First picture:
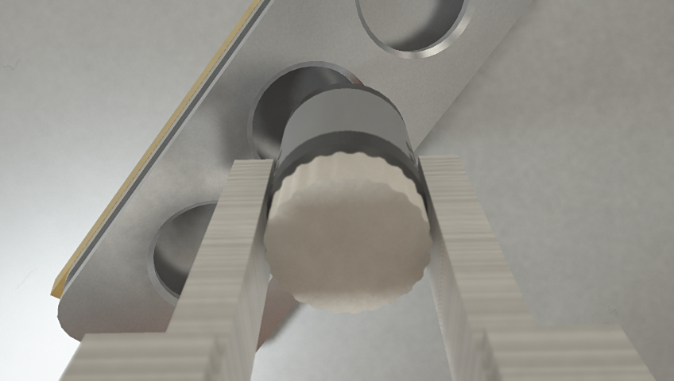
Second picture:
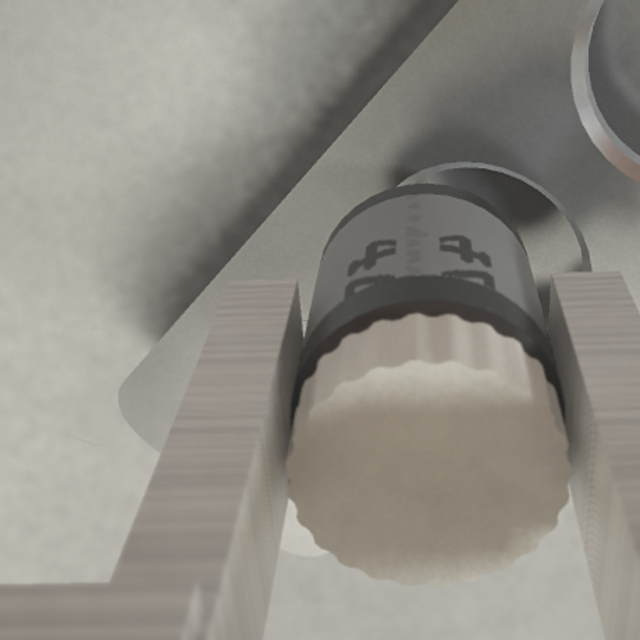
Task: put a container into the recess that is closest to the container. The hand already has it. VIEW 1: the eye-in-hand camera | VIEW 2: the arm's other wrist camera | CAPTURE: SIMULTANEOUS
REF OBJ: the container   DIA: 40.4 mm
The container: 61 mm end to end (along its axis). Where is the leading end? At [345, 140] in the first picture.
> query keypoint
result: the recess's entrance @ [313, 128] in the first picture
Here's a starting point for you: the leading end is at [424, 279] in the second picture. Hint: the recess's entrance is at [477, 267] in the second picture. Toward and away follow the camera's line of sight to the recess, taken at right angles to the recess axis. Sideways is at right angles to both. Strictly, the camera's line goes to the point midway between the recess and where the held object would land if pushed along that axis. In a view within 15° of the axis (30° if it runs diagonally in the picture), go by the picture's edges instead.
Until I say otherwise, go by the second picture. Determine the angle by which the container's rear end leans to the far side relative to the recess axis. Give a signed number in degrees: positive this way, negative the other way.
-14
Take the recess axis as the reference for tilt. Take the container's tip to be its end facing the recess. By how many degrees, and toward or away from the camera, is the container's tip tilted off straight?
14 degrees, away from the camera.
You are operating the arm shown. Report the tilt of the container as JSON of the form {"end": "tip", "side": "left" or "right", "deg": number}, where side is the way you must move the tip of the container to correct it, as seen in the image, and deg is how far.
{"end": "tip", "side": "right", "deg": 14}
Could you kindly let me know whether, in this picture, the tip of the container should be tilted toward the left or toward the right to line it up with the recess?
The tip should be tilted toward the right.
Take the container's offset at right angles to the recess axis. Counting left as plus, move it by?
-8.0 mm
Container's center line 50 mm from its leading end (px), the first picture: [347, 223]
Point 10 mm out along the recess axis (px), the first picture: [322, 136]
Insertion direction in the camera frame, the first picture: [-0.31, -0.37, 0.88]
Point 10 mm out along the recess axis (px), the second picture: [463, 294]
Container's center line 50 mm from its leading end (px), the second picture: [427, 432]
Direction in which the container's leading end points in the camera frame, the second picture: [0.00, -0.50, 0.87]
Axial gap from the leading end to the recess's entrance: 10.1 mm
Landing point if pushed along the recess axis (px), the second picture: [439, 253]
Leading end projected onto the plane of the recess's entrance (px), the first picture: [335, 132]
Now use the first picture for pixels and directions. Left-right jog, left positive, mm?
7.9 mm
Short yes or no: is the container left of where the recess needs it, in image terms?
No
